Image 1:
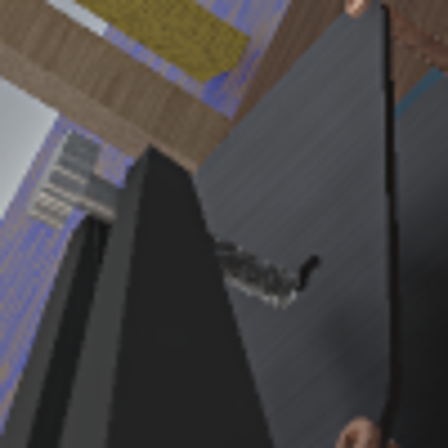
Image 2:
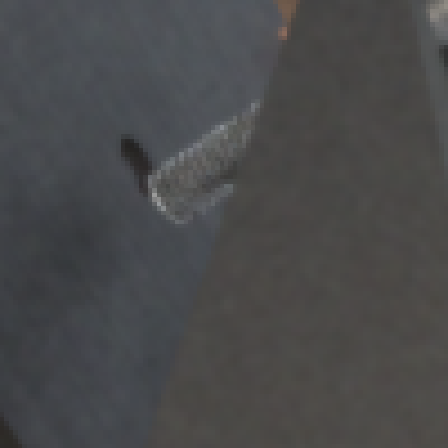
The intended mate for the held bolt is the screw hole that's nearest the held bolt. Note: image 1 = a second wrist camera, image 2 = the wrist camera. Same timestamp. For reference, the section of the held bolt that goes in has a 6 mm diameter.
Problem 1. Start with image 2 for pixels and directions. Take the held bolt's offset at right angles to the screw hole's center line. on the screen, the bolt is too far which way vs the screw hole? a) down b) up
a

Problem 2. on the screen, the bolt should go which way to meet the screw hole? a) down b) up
b

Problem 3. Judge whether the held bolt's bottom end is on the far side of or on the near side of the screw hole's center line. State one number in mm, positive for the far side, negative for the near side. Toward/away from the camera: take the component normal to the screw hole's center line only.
-8.1

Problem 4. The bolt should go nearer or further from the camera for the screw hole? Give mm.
Further, 8.1 mm.

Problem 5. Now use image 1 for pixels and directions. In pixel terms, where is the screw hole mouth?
(306, 273)

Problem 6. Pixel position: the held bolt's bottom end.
(290, 293)

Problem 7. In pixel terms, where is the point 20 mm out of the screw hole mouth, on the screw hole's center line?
(206, 211)

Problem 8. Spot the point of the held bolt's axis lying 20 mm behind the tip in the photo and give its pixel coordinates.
(177, 236)

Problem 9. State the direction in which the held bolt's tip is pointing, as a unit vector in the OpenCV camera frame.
[0.88, 0.45, 0.13]

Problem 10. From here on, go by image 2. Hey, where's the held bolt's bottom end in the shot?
(166, 200)

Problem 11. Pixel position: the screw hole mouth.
(139, 166)

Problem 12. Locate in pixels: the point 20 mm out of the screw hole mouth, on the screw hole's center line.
(308, 80)

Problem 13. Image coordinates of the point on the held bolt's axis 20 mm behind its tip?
(329, 86)

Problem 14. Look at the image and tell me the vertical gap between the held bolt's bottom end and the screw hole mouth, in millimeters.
4.1

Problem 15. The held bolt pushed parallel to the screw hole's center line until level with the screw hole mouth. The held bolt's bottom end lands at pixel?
(130, 218)

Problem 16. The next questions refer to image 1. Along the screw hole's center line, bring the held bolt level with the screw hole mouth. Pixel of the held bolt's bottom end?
(311, 305)
